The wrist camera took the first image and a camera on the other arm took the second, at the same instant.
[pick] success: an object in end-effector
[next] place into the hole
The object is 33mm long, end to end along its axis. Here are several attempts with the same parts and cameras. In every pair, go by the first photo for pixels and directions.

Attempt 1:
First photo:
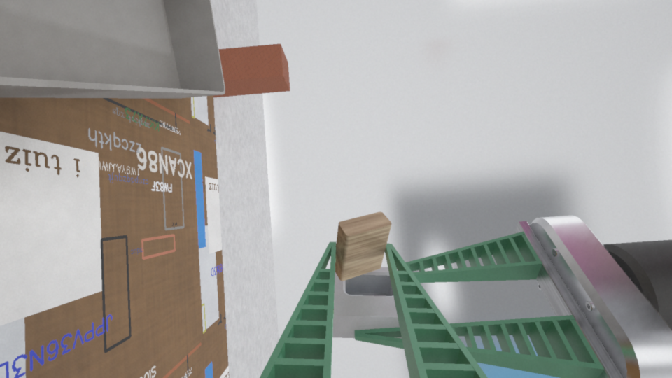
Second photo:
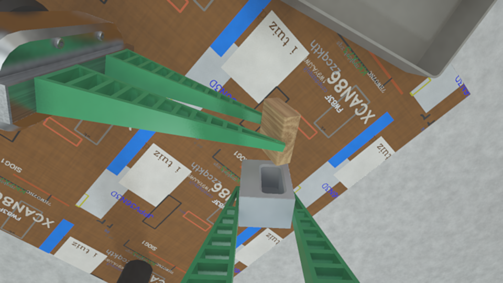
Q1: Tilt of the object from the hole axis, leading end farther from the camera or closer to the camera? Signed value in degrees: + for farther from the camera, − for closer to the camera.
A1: -4
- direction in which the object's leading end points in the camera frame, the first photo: [-0.09, 0.81, 0.58]

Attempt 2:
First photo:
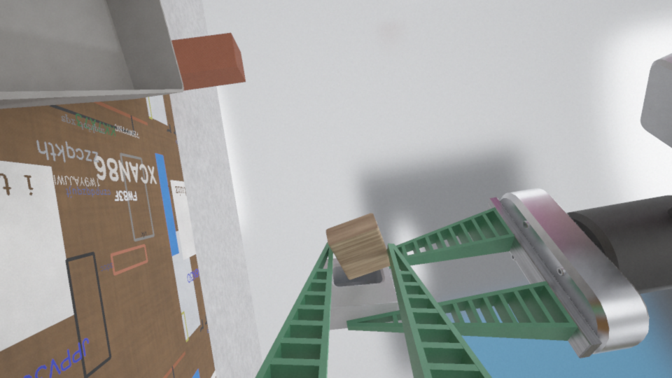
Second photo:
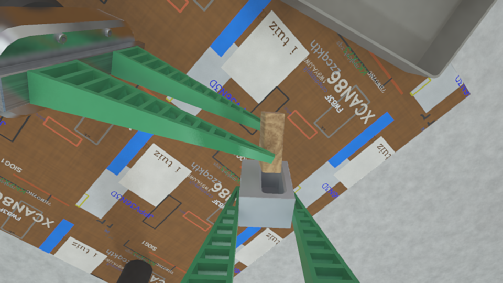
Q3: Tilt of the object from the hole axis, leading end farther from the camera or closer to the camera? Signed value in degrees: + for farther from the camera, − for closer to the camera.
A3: +5
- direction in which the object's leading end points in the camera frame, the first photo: [0.32, 0.69, 0.65]

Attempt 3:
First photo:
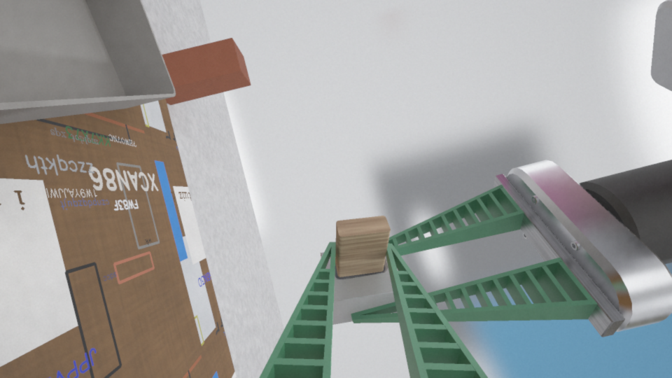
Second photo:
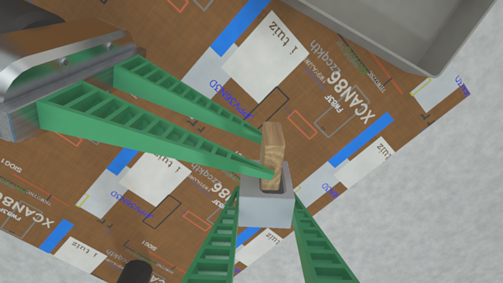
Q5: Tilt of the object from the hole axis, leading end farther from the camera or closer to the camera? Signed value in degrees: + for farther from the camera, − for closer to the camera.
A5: -1
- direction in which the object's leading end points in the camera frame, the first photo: [-0.01, 0.76, 0.65]

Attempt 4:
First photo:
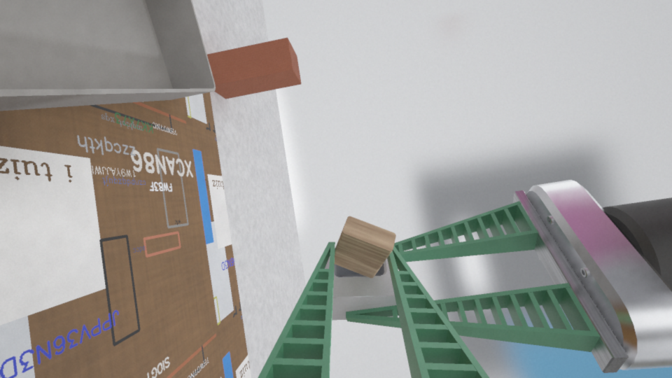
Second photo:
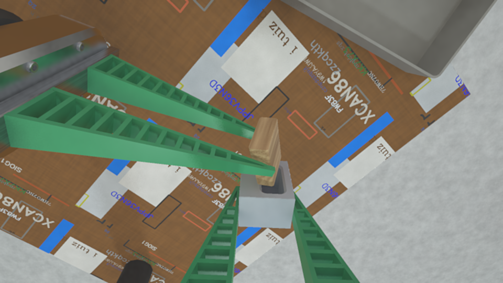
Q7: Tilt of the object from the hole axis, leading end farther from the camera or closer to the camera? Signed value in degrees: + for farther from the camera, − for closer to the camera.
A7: +12
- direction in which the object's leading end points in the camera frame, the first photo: [-0.19, 0.61, 0.77]

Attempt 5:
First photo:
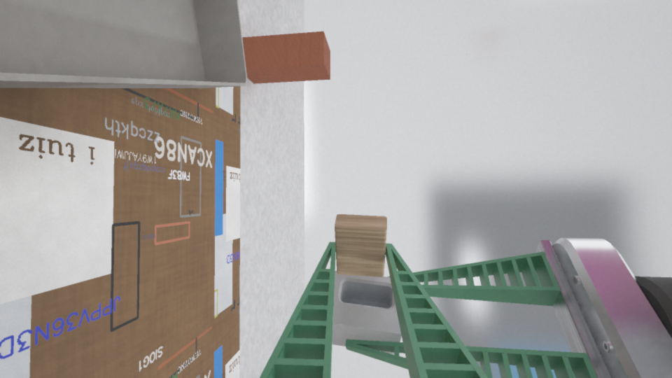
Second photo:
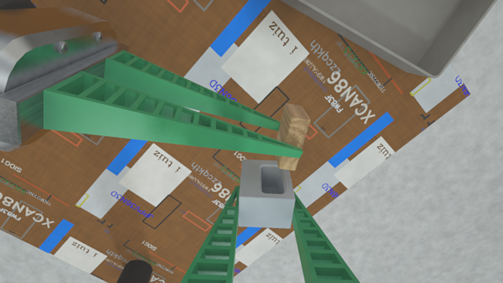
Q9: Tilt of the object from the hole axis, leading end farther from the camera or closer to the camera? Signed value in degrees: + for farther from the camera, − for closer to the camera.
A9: -7
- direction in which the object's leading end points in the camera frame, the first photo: [0.04, 0.84, 0.54]
